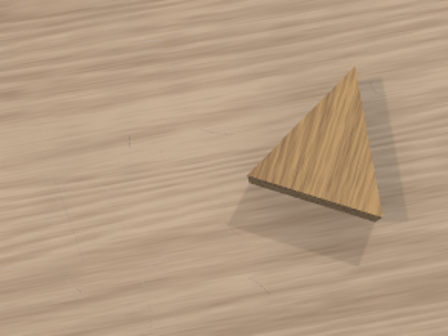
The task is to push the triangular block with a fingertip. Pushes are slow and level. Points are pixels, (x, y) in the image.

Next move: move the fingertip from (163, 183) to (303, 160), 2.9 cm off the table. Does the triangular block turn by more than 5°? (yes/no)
yes
